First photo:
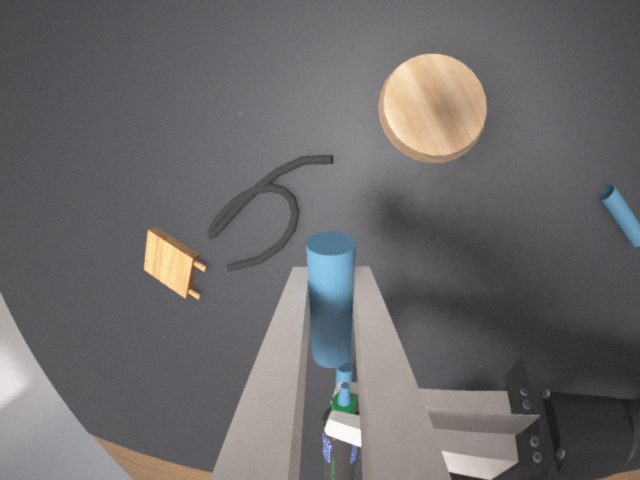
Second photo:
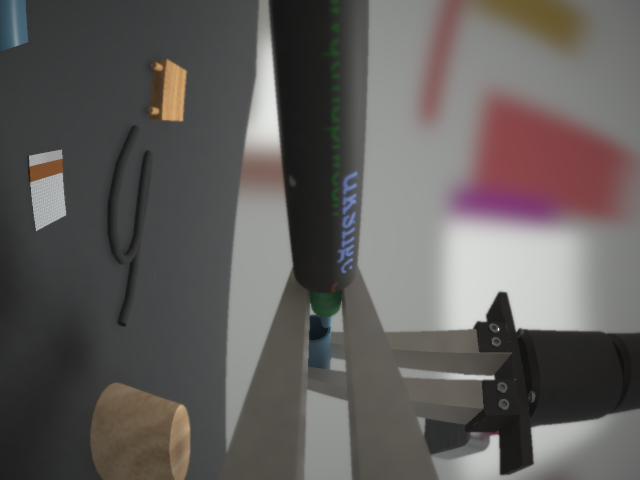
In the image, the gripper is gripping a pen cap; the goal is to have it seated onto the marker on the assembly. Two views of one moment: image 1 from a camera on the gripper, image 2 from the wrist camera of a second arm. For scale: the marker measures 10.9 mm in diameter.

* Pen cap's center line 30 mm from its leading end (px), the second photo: [316, 362]
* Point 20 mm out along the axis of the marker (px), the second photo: [326, 351]
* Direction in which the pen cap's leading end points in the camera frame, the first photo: [0.03, 0.87, 0.49]
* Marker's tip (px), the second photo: [326, 324]
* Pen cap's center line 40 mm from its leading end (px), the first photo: [331, 263]
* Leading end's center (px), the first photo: [331, 354]
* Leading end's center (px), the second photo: [313, 328]
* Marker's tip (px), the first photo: [345, 385]
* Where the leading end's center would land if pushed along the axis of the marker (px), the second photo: [312, 310]
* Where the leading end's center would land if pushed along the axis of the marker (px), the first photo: [331, 373]
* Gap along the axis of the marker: 11.7 mm
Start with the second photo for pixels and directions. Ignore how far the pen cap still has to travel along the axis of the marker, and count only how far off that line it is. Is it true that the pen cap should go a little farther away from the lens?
No
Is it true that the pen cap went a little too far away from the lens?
Yes
